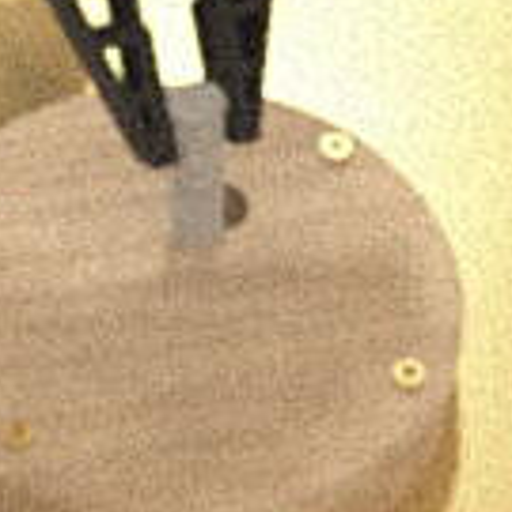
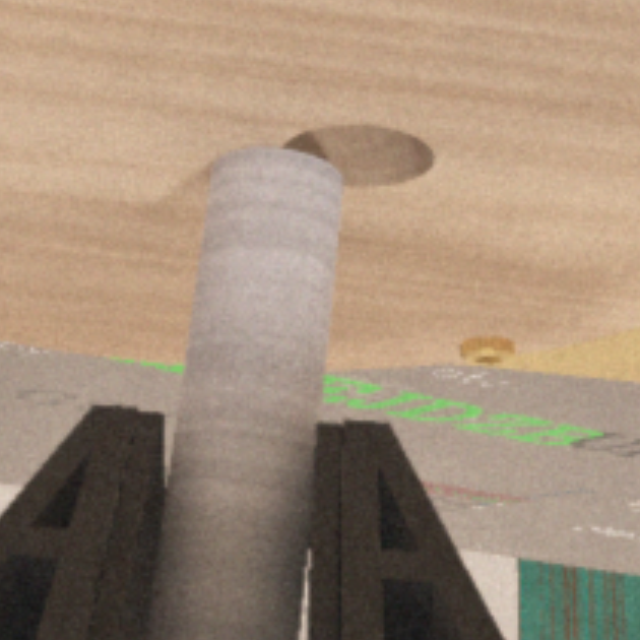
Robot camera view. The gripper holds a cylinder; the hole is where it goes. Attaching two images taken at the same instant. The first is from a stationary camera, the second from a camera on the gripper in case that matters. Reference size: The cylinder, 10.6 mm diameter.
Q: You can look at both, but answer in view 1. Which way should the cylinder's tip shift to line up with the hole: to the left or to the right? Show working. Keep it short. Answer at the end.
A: Leading end at [196, 227], hole at [219, 206]
Gap along the axis ≈ 0.4 mm
Pushed straight in, it lands at [196, 228]
Its miss has a component of 20.7 px to the left
Scale that way ≈ 5.12 px/mm
Offset = 20.7 / 5.12 = 4.0 mm
Answer: right

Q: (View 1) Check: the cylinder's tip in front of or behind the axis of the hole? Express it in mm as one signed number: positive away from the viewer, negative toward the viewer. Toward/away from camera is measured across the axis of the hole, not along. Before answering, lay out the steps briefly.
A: View 1: leading end at [196, 227], hole at [219, 206]
View 2: leading end at [277, 176], hole at [357, 157]
Let g be the gap along the axis, d the offset away from view 1's camera, and s the offset to the right in view 1
s ≈ -4.0 mm
In view 1 it looks -4.2 mm out along the axis: 0.64 g + 0.77 d = -4.2
In view 2 it looks 1.7 mm out along the axis: 0.91 g - 0.36 d + 0.19 s = 1.7
Solving: g = 0.4 mm, d = -5.8 mm
Answer: -5.8

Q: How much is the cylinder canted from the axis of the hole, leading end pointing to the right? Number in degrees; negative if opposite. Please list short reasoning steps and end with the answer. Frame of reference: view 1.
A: Leading end at [196, 227]
30 mm back along its center line: [196, 124]
If it were straight, that would be at [205, 125]
The difference has a component of 9.0 px to the left
At about 5.36 px/mm, that's 9.0 / 5.36 = 1.7 mm
Its tail end leans asin(1.7 / 30) = 3° that way, so its leading end points to the right
Answer: 3
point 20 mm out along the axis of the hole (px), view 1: [225, 139]
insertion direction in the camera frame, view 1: [-0.01, 0.51, 0.86]
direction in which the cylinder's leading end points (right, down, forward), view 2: [0.12, -0.91, 0.40]
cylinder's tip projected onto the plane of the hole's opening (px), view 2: [277, 171]

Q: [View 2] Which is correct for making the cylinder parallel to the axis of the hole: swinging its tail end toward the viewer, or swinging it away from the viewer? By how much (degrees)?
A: away, 1 degree
